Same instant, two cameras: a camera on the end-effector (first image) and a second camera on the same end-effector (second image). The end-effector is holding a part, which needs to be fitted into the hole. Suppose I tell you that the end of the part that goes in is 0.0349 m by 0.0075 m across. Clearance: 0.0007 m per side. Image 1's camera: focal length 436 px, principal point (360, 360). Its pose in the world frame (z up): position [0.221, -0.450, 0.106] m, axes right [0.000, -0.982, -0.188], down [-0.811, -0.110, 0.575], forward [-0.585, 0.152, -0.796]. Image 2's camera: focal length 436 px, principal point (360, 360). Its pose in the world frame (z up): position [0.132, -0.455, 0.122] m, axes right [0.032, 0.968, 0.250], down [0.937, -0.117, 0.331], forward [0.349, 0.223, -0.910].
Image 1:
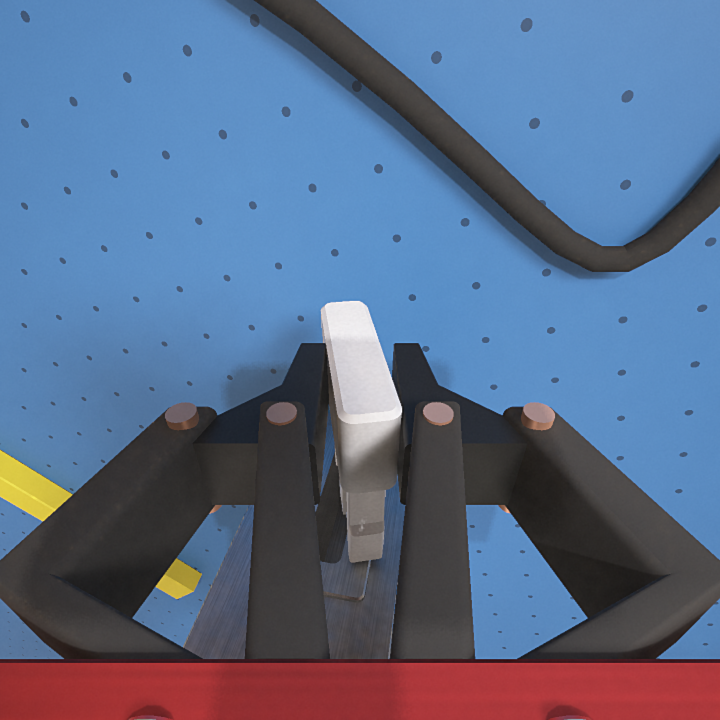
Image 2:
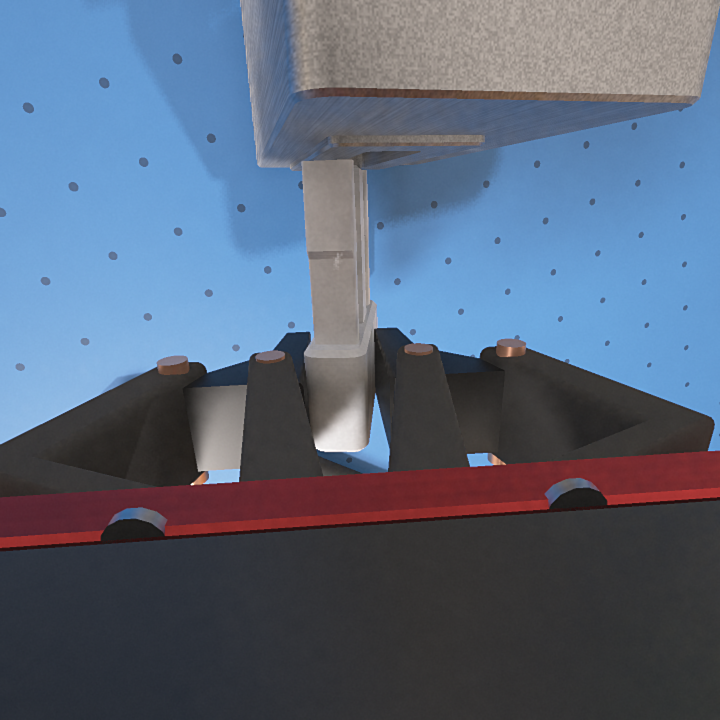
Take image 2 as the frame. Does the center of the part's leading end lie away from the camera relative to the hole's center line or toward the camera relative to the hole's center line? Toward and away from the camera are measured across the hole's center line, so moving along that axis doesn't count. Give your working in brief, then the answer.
Image 2: leading end at (339, 166), hole at (364, 161)
Image 1: leading end at (356, 502), hole at (338, 495)
Let g be the gap along the axis, d the offset away from image 2's camera, and s the offset to the right in image 2
s ≈ -4.5 mm
In image 2 it looks 0.7 mm out along the axis: 1.0 g + 0.07 d = 0.7
In image 1 it looks -1.9 mm out along the axis: 0.6 g + 0.8 d + 0.02 s = -1.9
Solving: g = 0.9 mm, d = -2.9 mm
Answer: Toward
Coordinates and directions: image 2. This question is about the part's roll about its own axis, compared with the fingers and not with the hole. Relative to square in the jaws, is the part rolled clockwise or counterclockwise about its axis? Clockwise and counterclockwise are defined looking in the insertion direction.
Counterclockwise
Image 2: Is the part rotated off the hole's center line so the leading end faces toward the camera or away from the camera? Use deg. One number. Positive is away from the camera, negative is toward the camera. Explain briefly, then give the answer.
Leading end at (339, 166)
30 mm back along its center line: (347, 328)
If it were straight, that would be at (347, 328)
The difference has a component of 0.0 px toward the camera
At about 1.38 px/mm, that's 0.0 / 1.38 = 0.0 mm
Its rear end leans asin(0.0 / 30) = 0° that way
Answer: 0
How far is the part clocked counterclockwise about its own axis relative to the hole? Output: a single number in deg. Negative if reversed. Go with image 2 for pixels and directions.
20
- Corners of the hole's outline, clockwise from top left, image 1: (337, 442), (367, 446), (339, 565), (301, 557)
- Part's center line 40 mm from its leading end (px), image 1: (355, 377)
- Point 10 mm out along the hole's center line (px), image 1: (337, 469)
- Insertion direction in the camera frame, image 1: [0.00, 0.81, 0.59]
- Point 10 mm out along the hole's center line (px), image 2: (365, 218)
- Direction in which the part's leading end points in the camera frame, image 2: [-0.03, -0.94, -0.35]
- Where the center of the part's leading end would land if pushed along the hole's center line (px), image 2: (339, 161)
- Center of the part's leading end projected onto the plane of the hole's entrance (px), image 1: (356, 504)
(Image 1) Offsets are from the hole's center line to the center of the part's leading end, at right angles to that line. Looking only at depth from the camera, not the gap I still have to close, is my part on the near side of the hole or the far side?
It's on the near side.
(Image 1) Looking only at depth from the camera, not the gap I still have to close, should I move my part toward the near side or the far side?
Toward the far side.
